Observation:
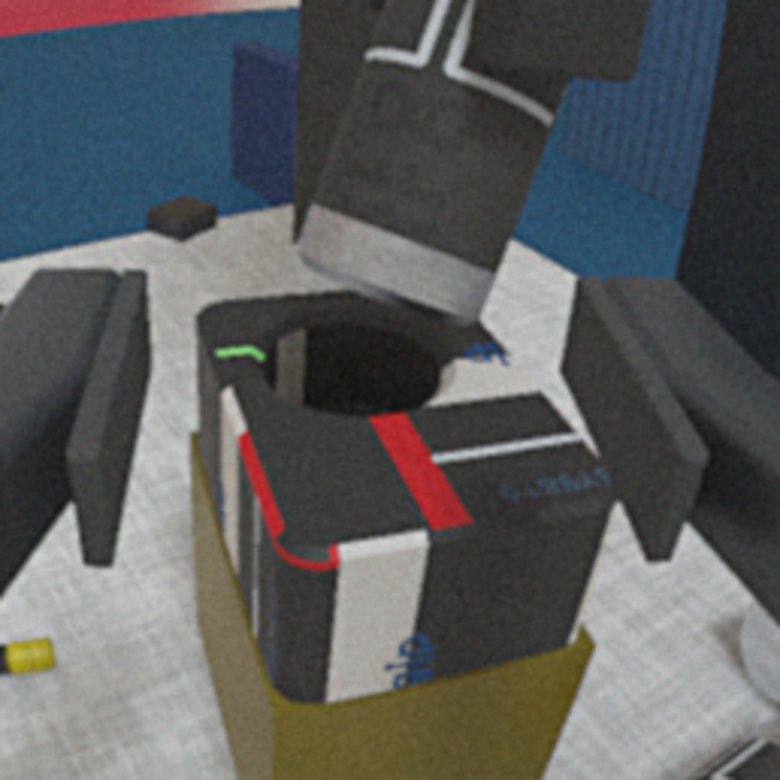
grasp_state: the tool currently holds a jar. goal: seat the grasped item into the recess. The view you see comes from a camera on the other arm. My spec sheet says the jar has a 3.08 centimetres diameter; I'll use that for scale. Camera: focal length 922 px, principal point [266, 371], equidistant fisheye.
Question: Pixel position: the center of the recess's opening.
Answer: [353, 358]
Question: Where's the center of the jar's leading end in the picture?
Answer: [383, 294]
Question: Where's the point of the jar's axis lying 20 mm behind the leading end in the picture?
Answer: [429, 175]
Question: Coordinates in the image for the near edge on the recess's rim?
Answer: [347, 409]
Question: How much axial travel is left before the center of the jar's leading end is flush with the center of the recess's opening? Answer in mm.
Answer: 17 mm
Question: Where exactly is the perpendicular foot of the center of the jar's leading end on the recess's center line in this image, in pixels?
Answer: [360, 268]
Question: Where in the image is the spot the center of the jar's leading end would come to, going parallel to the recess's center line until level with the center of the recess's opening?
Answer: [375, 387]
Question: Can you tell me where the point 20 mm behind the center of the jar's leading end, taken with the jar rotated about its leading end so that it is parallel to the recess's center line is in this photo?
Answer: [393, 173]
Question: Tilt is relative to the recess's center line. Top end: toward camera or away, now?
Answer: away
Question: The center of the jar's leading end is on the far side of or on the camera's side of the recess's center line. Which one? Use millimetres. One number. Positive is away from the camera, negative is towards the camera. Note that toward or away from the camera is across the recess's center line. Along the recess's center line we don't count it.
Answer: -9
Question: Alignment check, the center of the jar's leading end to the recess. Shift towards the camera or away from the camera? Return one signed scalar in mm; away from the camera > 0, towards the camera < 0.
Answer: +9
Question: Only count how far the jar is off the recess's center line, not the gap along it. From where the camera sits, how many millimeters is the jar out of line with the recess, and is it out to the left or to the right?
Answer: 4 mm, to the right
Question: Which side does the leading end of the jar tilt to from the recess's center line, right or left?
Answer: left
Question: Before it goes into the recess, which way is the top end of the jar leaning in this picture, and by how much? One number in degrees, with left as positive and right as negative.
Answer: -16°
